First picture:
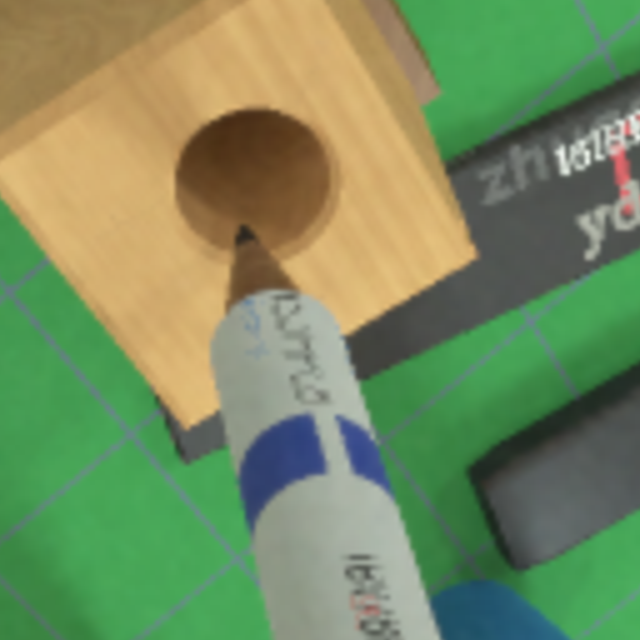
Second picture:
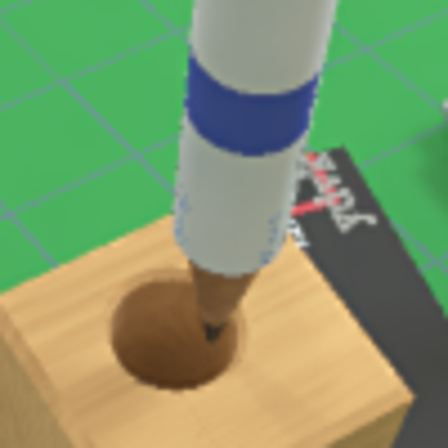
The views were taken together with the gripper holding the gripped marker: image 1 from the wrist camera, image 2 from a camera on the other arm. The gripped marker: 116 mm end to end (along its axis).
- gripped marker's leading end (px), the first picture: (243, 230)
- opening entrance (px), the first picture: (253, 187)
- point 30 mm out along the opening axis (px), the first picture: (291, 337)
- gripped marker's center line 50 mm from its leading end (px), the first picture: (313, 487)
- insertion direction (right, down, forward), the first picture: [-0.15, -0.71, 0.68]
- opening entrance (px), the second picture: (174, 329)
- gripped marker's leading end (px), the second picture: (212, 338)
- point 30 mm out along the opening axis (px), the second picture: (198, 197)
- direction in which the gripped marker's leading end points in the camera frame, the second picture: [-0.08, 0.51, 0.86]
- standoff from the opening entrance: 0.2 mm
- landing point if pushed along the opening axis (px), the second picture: (211, 338)
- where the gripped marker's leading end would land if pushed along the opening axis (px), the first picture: (242, 229)

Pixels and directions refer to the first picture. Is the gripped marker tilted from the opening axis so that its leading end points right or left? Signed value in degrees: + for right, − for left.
-1

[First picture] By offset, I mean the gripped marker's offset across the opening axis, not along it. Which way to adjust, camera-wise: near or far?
Near.

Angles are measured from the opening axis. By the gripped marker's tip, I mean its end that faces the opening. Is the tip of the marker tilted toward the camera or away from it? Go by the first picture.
away

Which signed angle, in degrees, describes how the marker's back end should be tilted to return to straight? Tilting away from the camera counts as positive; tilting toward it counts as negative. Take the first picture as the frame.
+2°

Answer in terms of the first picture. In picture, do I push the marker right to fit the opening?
Yes

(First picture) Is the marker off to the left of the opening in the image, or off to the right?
It's off to the left.

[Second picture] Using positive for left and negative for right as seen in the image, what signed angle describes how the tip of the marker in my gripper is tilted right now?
-2°

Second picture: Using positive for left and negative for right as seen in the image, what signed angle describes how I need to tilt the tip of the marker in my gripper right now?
2°
